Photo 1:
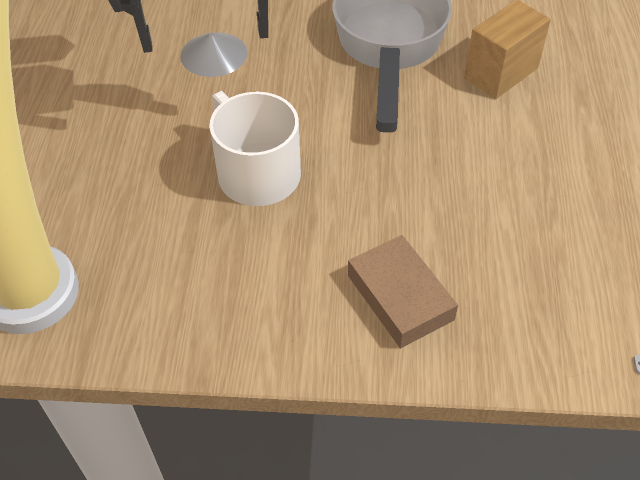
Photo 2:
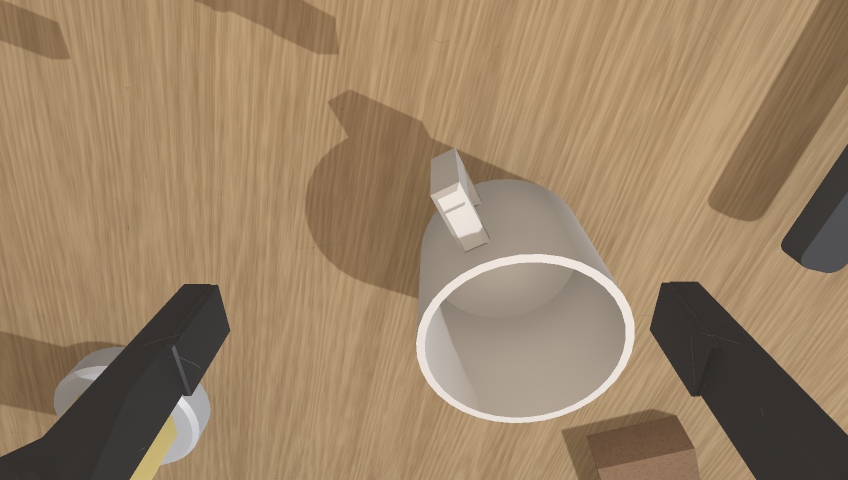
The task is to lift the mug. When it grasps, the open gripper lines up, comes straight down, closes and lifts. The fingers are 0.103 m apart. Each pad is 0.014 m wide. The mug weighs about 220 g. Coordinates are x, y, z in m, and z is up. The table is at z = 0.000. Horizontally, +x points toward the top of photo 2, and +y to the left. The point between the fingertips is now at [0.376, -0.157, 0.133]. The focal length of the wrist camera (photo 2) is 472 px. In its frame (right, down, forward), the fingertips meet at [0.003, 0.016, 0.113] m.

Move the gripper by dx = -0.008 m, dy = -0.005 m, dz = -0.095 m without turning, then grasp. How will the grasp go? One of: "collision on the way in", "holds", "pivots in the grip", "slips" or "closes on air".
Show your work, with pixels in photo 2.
Open fingertips: [327, 189] and [570, 187]
Their height above the table: 0.038 m
Way in: clear.
The fingers overlap it by 0.026 m from their tips.
Width at the pads: 0.019 m
Once gripped, the pads press on it head-on.
Weight: about 220 g
Center of mass: [504, 277], 0.057 m horizontally from the middle of where it's gripped
The pads can hold that.
Answer: holds

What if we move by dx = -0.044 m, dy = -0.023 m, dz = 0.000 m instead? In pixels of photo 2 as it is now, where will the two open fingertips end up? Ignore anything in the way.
[335, 433] and [701, 435]

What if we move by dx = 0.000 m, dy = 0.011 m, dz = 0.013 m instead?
[154, 341] and [628, 340]

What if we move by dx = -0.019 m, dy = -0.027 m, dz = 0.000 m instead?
[342, 369] and [743, 369]

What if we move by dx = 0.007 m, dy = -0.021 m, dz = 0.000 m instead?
[309, 285] and [754, 283]

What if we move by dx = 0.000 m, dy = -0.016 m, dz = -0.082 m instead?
[347, 184] and [610, 181]

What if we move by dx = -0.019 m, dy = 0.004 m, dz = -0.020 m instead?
[250, 318] and [596, 316]

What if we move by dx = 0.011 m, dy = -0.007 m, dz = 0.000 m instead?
[244, 270] and [695, 267]

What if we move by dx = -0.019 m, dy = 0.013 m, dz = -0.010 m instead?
[206, 342] and [576, 342]
